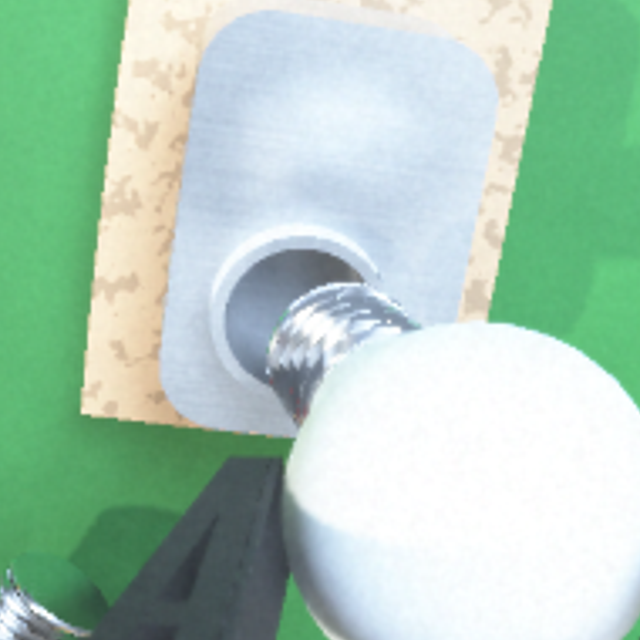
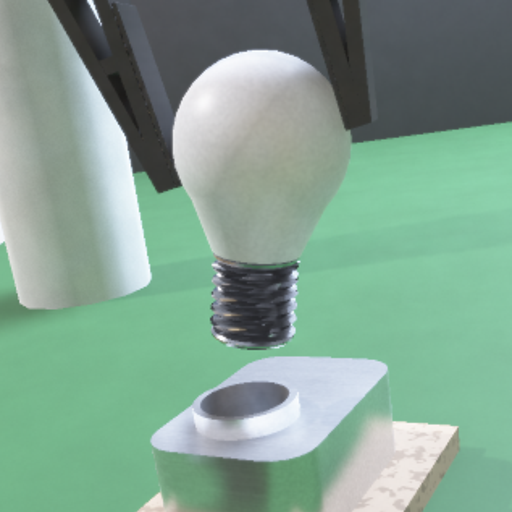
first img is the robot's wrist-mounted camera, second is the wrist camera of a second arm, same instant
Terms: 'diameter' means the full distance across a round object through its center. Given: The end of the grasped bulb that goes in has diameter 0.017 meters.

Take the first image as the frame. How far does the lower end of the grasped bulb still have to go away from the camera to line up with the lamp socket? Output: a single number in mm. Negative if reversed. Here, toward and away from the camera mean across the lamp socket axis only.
+0.6
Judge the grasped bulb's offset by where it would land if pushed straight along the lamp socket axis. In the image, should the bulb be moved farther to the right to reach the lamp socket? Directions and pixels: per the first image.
No
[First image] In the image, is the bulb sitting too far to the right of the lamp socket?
Yes
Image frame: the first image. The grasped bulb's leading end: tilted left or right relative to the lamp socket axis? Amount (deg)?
Left, 11°
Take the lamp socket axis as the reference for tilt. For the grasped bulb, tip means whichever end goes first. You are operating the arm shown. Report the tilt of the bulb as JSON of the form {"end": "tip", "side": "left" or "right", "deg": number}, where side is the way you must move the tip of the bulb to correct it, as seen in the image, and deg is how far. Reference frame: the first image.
{"end": "tip", "side": "right", "deg": 11}
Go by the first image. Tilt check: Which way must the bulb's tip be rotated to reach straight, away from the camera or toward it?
The tip must be rotated 3° away from the camera.
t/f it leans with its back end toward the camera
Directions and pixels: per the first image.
false
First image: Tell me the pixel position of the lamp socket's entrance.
(300, 321)
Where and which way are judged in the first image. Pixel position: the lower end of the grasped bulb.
(338, 352)
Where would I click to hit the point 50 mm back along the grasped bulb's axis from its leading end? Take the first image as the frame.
(548, 595)
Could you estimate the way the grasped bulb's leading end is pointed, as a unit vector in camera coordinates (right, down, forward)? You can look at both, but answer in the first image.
[-0.43, -0.21, 0.88]
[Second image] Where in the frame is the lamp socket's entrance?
(244, 398)
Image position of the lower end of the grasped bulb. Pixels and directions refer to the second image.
(252, 335)
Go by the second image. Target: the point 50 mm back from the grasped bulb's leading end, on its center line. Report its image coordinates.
(265, 66)
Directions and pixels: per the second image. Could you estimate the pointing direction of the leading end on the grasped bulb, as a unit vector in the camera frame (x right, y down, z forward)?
[-0.06, 0.93, 0.37]
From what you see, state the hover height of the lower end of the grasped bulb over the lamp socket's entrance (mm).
12.9 mm
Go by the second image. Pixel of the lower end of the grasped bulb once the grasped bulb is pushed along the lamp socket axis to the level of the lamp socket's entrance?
(261, 395)
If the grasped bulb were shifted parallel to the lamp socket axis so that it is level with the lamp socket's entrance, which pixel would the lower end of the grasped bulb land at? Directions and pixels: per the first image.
(326, 310)
